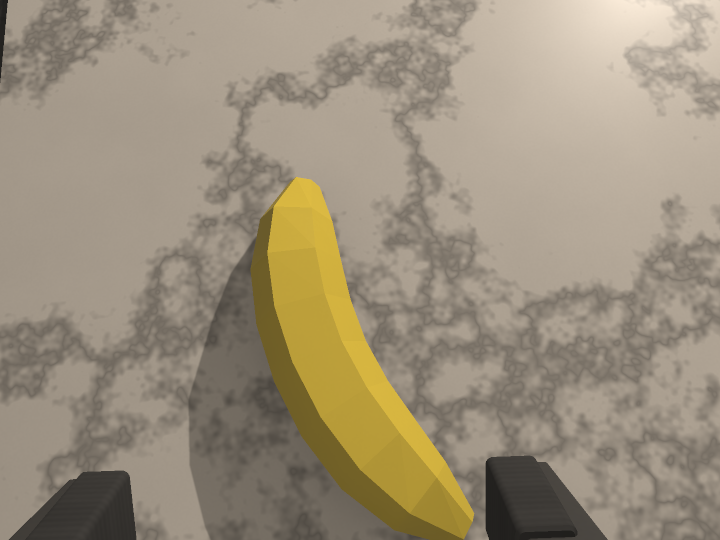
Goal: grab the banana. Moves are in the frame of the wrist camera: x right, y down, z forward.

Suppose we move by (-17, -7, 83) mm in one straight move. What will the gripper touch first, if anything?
The banana
